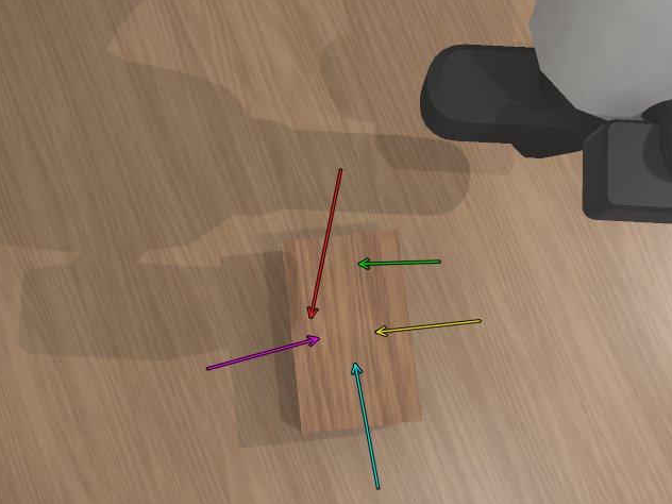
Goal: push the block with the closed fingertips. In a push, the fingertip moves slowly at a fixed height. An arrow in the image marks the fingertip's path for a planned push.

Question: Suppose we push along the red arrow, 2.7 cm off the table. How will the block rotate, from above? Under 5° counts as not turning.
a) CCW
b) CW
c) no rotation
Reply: a
